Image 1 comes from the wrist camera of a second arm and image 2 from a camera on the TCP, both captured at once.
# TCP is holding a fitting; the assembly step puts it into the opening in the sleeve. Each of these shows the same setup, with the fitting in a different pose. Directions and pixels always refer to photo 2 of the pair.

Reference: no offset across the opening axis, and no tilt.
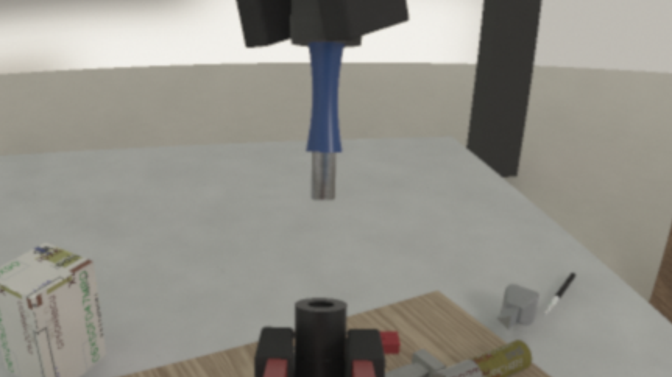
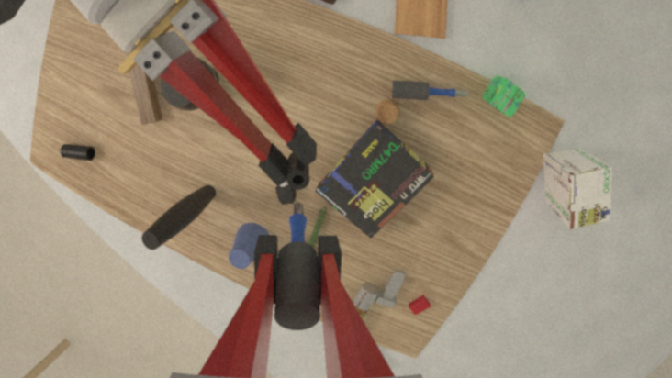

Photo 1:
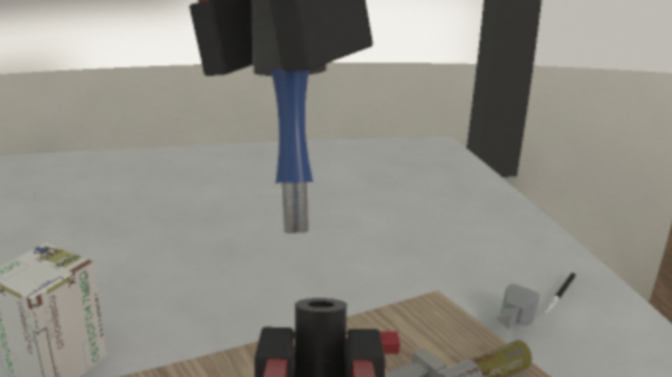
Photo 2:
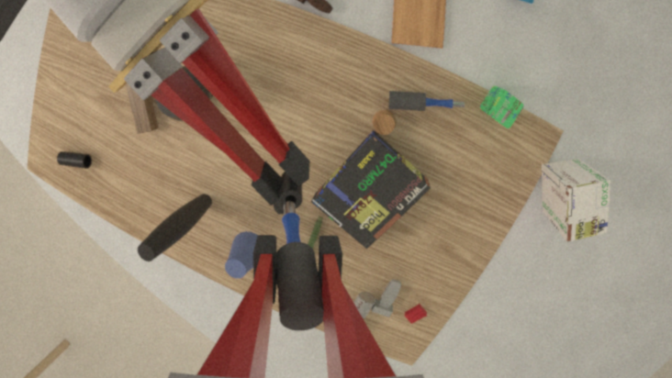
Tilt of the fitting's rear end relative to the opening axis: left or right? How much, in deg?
right, 5°

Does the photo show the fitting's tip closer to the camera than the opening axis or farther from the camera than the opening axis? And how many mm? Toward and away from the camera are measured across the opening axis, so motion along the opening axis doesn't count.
closer, 9.9 mm

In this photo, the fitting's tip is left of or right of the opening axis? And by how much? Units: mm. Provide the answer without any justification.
left, 0.7 mm

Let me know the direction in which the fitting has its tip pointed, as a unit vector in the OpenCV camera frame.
[-0.07, -0.48, 0.87]

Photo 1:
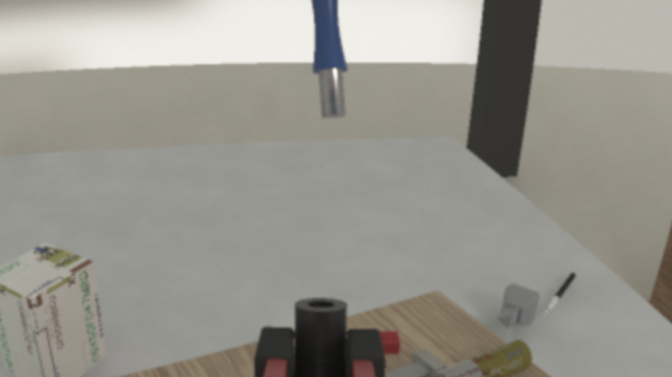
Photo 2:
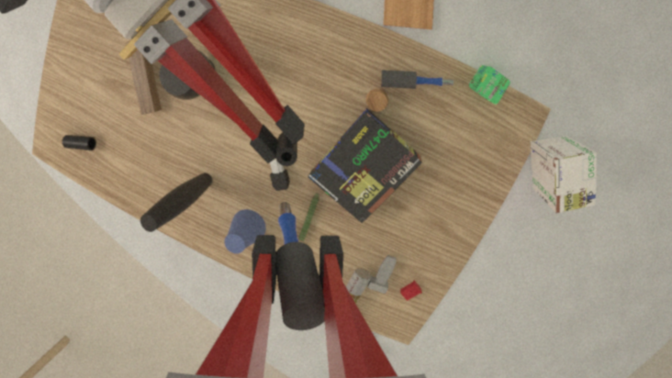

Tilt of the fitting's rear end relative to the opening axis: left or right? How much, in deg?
right, 8°

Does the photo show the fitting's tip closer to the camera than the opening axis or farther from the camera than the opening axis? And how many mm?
farther, 3.7 mm

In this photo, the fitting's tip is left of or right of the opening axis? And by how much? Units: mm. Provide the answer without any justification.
right, 0.5 mm

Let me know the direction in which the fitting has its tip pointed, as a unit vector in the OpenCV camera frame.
[-0.12, -0.48, 0.87]
